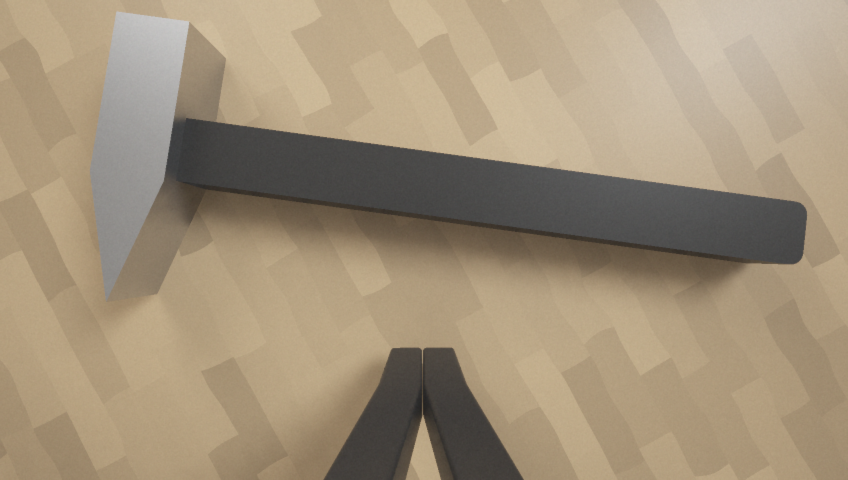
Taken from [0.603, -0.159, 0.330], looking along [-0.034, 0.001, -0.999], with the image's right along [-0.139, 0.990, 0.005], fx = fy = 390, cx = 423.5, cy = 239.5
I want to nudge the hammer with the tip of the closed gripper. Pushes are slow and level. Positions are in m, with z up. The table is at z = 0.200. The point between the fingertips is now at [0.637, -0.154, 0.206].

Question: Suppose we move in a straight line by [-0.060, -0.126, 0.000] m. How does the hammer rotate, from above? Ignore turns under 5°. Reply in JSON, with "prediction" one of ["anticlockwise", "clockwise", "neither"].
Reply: {"prediction": "clockwise"}

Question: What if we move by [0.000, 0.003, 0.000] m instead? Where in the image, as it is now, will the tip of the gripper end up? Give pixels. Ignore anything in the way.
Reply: [431, 366]
